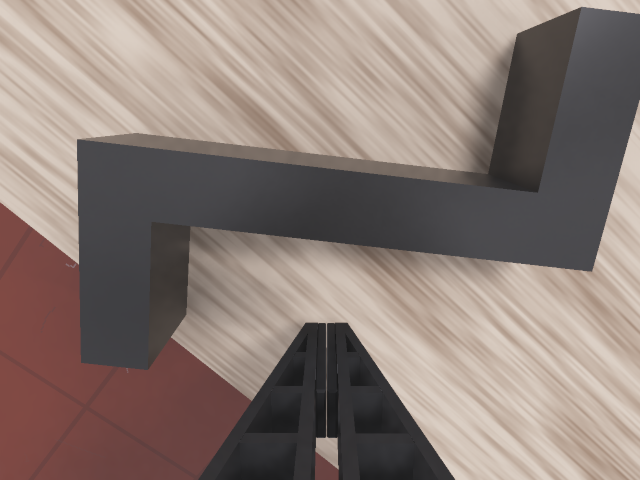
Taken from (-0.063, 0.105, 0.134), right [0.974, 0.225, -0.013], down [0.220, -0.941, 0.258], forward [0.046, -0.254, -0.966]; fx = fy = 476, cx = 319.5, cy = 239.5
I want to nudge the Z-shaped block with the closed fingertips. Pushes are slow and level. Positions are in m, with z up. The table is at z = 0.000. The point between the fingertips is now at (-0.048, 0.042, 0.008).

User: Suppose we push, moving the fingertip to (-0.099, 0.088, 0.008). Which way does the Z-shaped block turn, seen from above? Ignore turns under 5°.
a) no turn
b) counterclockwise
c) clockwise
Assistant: c

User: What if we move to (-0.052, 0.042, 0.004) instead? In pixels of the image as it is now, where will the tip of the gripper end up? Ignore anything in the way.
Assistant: (312, 331)

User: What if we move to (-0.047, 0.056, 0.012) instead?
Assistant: (340, 303)

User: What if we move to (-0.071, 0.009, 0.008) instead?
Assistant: (229, 421)

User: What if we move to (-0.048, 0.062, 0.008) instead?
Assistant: (342, 279)

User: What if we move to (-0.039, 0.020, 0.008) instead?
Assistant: (337, 413)
